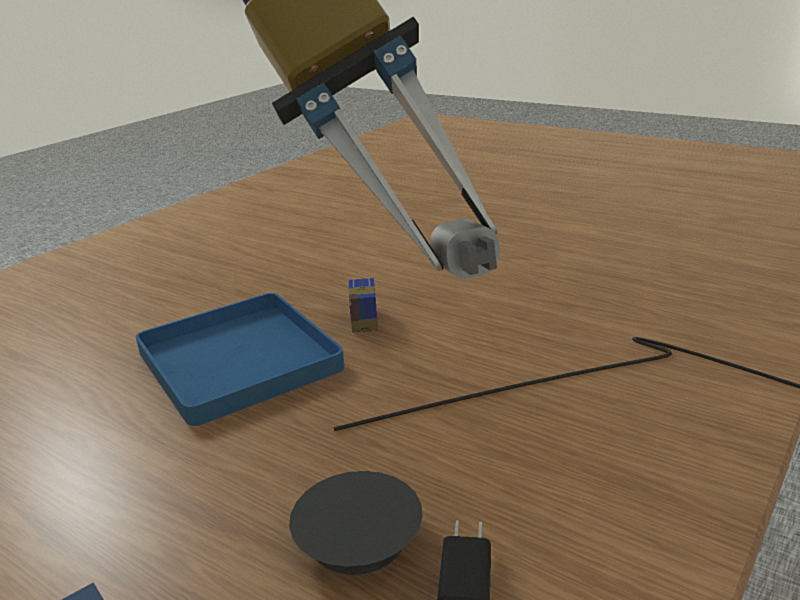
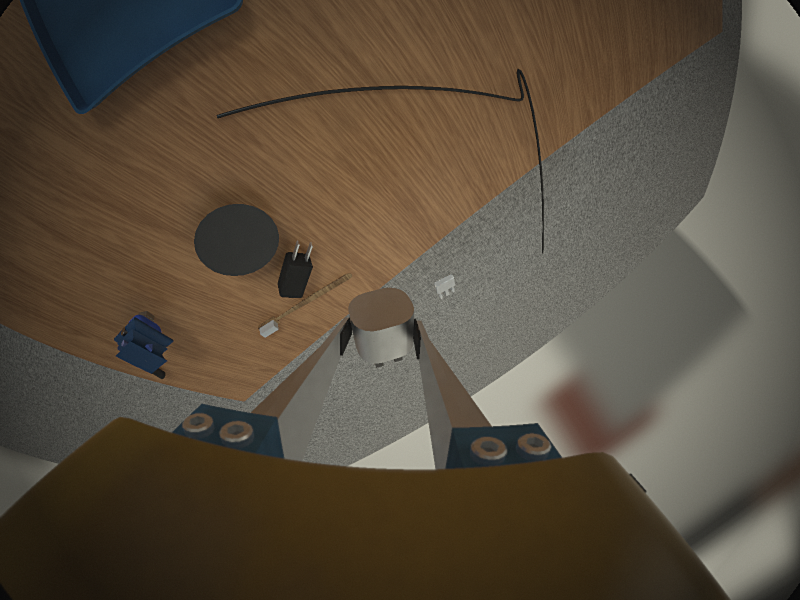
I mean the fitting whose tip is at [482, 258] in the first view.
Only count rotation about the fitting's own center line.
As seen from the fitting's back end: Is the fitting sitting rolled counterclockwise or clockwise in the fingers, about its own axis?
counterclockwise

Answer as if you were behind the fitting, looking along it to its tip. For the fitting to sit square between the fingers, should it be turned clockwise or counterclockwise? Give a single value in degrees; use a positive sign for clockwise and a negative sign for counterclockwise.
21

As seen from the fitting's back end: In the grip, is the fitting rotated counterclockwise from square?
yes
